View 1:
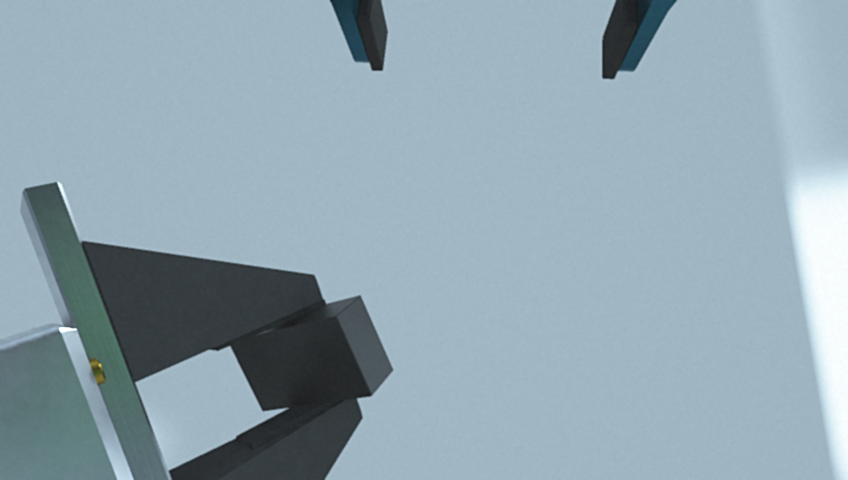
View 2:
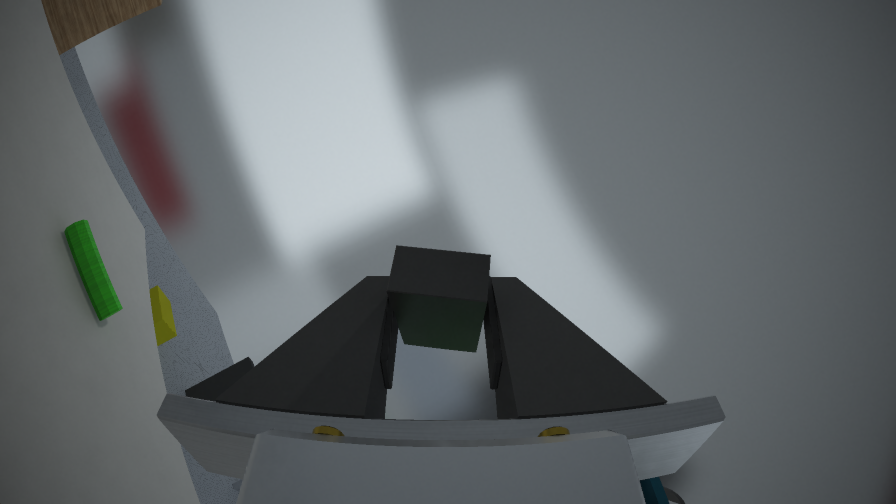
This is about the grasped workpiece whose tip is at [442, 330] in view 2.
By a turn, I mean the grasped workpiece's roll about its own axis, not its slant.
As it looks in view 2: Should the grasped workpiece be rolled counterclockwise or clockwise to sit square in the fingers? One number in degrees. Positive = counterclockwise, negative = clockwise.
+7
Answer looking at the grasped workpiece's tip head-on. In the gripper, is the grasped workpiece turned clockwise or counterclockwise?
counterclockwise
